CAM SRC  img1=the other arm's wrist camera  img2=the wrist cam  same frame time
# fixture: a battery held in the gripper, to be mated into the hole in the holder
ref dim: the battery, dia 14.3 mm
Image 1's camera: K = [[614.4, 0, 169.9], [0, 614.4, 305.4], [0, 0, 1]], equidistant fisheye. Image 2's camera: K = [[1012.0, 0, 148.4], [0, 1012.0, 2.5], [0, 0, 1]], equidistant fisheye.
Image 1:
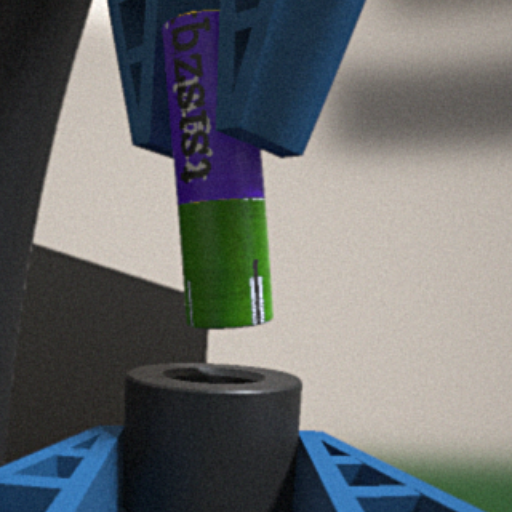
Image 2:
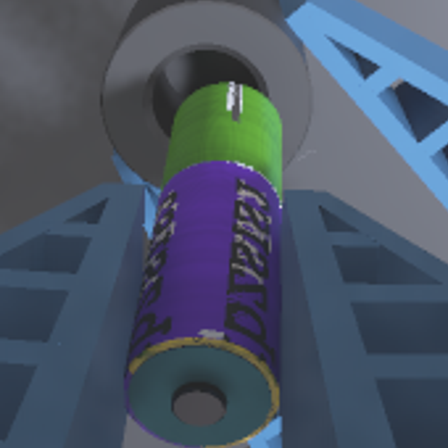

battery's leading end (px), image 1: (230, 322)
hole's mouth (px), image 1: (214, 375)
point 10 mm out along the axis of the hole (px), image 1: (216, 316)
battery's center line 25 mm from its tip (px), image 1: (218, 169)
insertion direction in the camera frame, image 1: [-0.04, 1.00, 0.04]
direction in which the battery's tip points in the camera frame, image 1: [0.08, 0.99, 0.12]
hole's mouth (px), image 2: (206, 104)
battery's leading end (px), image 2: (227, 130)
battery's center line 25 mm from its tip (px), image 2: (216, 240)
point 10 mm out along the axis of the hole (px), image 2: (203, 130)
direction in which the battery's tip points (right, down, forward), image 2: [0.12, -0.37, 0.92]
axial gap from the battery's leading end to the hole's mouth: 9 mm
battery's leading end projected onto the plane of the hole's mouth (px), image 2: (228, 106)
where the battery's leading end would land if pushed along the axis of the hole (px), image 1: (227, 377)
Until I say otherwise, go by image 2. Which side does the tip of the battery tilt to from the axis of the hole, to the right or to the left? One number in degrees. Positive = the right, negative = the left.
1.1
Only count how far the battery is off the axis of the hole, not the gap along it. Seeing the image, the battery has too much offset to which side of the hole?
The right
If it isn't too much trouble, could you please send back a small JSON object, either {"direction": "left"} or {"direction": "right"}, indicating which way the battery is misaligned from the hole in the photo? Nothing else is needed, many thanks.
{"direction": "right"}
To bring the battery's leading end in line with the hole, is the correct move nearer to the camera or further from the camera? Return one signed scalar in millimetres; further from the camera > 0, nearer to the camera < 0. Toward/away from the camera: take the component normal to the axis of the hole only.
0
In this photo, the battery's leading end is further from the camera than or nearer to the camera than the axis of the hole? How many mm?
0 mm
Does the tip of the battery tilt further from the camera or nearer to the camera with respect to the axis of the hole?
nearer
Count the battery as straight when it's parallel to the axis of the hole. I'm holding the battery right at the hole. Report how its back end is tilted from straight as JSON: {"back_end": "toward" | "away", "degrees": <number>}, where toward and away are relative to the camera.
{"back_end": "away", "degrees": 8.0}
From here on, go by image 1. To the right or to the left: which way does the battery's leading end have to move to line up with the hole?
left
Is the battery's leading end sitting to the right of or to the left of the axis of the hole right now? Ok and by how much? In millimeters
2 mm right
